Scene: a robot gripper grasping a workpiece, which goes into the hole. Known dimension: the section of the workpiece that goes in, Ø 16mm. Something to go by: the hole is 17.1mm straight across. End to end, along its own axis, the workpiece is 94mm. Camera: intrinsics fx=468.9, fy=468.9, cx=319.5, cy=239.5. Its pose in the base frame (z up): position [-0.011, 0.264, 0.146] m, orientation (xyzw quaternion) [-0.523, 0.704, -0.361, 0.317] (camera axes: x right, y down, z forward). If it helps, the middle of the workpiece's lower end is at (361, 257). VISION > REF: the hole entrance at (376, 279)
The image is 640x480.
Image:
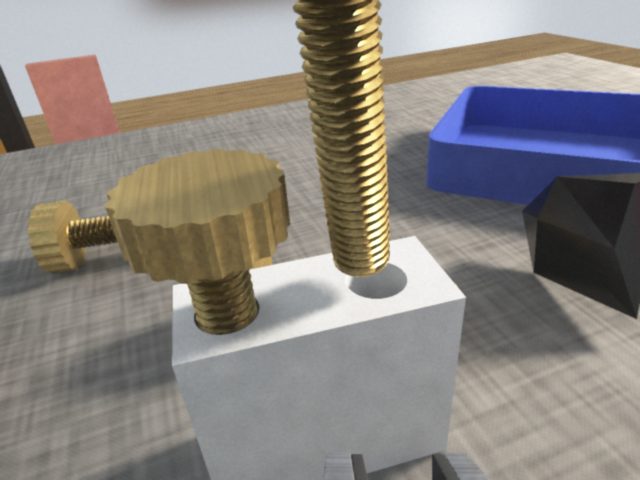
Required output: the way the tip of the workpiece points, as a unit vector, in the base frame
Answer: [0.16, -0.10, -0.98]
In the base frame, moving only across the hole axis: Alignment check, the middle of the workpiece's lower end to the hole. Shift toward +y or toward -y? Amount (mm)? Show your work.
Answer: Move to the right ≈ 3.9 mm, along [-0.33, -0.95, 0.00]
Move away from the viewer ≈ -1.1 mm, along [0.95, -0.33, 0.00]
y: 3.9 × -0.95 + -1.1 × -0.33 = -3.3 mm
=> -y, 3.3 mm
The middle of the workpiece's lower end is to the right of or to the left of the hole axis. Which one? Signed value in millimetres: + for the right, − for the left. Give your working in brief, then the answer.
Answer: Tip at (361, 257), hole at (376, 279)
Gap along the axis ≈ 6.7 mm
Pushed straight in, it lands at (361, 276)
Its miss has a component of 14.2 px to the left
Scale that way ≈ 3.61 px/mm
Offset = 14.2 / 3.61 = 3.9 mm
=> -3.9
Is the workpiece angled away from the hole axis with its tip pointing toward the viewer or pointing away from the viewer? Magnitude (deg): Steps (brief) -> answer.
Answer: If it were straight, the workpiece would be seen about 55° from end-on
It's seen about 45° from end-on
Its rear end leans 55 - 45 = 10° toward the viewer, so its tip points away from the viewer
=> Away, 10°
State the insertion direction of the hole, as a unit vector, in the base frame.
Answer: [0.00, 0.00, -1.00]
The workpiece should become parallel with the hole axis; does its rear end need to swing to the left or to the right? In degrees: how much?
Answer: Right, 3°
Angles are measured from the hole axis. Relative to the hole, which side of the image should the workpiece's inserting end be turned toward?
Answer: Left
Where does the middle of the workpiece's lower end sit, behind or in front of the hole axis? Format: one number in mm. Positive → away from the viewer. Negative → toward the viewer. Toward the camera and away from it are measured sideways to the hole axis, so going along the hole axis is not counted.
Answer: 1.1
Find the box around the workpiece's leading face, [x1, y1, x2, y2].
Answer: [335, 239, 388, 276]
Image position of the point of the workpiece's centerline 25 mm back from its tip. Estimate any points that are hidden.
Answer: (354, 183)
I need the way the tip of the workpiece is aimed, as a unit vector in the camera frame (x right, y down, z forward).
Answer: [0.13, 0.72, 0.68]
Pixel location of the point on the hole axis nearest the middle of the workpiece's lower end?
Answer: (376, 259)
